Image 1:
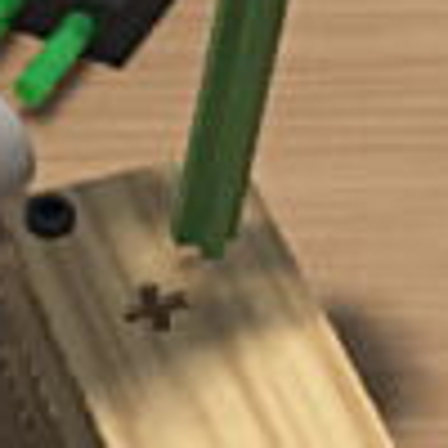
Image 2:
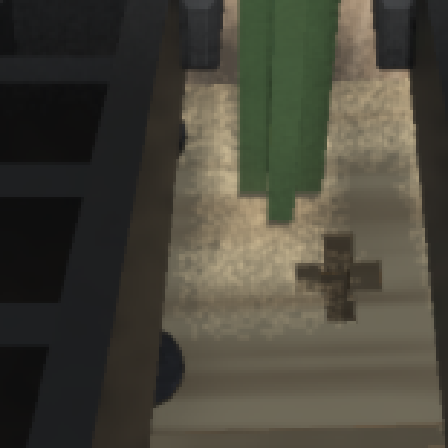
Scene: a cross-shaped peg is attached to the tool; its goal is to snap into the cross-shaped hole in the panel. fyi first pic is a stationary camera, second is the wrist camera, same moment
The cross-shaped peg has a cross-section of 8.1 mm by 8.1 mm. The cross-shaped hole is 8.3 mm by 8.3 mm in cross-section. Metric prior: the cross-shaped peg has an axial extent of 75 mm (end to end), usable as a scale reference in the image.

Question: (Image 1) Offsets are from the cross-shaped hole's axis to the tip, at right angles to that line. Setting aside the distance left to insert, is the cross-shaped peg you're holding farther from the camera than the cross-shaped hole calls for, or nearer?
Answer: Farther
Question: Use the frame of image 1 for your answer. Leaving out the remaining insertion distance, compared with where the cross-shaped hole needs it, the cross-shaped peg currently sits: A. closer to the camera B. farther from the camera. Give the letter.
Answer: B
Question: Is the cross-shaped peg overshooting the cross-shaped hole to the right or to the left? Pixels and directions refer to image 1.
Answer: right
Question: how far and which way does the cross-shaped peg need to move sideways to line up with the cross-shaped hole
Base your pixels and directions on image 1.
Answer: 6 mm left
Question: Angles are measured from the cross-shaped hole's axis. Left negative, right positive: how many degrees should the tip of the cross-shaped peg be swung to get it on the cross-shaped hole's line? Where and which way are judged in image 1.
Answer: 6°
